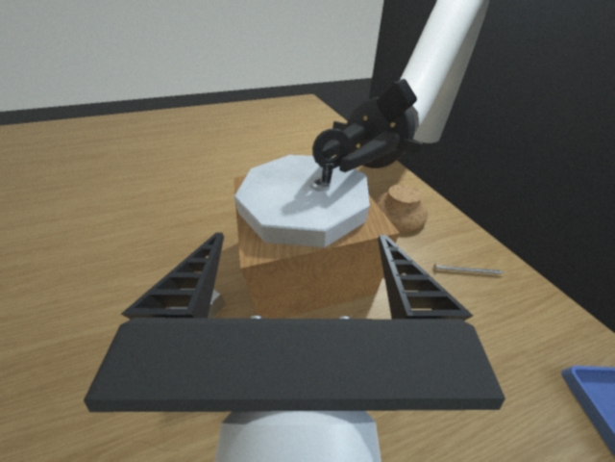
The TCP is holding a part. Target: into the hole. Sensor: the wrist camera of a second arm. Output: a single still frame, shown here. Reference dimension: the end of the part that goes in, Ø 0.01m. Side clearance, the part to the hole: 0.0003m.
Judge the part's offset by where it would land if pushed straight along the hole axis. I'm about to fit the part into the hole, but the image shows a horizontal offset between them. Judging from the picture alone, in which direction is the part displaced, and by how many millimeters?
Right, 4.5 mm.
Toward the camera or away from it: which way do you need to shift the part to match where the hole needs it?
Away
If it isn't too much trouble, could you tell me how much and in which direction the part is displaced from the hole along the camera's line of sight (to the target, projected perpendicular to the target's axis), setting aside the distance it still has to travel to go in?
3.5 mm toward the camera
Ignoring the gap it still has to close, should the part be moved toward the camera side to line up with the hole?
No
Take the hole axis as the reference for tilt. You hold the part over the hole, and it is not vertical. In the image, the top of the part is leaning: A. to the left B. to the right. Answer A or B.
B
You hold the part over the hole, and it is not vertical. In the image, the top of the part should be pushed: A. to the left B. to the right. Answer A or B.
A
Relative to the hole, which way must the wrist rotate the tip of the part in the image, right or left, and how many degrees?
Right, 7 degrees
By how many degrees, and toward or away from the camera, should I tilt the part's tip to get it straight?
7 degrees, away from the camera.
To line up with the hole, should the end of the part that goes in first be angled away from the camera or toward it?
away
